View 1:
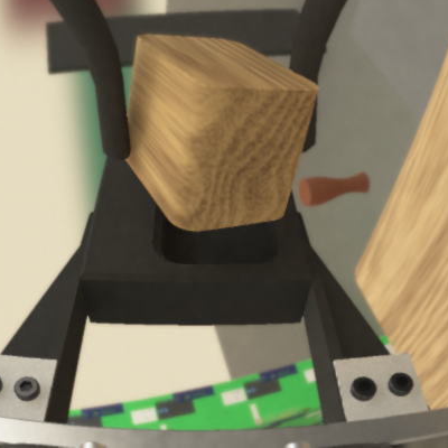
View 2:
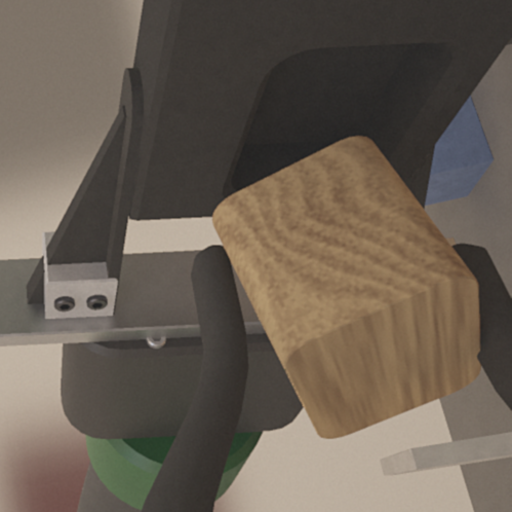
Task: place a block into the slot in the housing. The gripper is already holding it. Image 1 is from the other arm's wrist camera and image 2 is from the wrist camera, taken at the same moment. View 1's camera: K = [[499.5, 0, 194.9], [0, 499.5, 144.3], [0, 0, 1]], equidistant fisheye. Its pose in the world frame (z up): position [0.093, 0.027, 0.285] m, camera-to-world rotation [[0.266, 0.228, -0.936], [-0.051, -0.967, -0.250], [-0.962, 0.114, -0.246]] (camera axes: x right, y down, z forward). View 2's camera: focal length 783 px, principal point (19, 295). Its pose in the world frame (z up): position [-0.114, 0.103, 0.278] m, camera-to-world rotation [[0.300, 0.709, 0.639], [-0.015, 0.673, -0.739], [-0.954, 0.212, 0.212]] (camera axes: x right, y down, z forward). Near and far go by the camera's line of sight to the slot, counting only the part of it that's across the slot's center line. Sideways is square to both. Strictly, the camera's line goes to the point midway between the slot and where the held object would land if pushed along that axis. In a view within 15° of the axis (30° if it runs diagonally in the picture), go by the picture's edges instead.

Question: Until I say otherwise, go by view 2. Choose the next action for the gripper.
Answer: Swing the block's tail end 13 deg to the left and 6 deg away from the viewer, pivoting on its leading end. Twist it 25 deg clockwise, as seen from its tail end. Move the block 8.5 mm to the right and 5.5 mm toward the viewer. Then push it straight in.
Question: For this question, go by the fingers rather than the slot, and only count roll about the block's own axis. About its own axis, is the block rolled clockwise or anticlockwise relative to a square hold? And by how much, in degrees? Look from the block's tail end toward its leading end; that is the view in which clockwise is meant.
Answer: 27 deg anticlockwise
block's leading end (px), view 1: (199, 181)
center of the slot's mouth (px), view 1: (218, 203)
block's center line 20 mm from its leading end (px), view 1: (214, 102)
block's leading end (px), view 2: (306, 232)
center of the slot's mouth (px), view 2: (333, 136)
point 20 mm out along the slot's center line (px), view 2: (360, 230)
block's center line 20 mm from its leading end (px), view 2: (358, 317)
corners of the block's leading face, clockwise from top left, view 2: (204, 207), (370, 124), (394, 252), (257, 315)
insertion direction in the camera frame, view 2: [-0.05, -0.89, 0.46]
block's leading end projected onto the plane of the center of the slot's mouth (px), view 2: (290, 166)
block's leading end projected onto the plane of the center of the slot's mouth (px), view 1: (198, 225)
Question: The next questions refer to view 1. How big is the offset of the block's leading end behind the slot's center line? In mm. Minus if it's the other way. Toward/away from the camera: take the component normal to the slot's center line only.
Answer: -8.8
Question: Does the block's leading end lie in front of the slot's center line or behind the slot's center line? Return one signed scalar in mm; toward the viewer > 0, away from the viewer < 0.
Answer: 8.8
